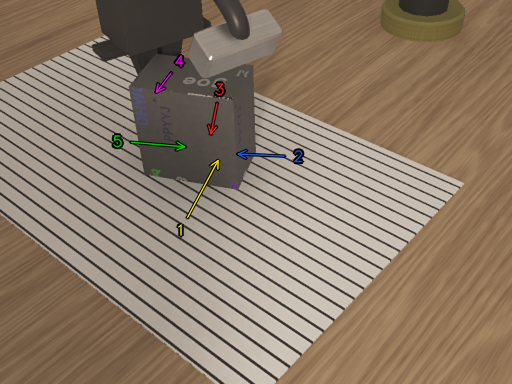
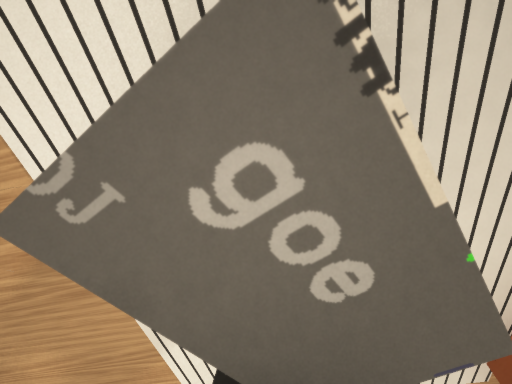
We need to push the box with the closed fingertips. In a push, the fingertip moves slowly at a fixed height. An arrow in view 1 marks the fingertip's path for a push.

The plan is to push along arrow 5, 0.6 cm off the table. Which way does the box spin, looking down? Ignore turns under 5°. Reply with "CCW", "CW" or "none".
CW
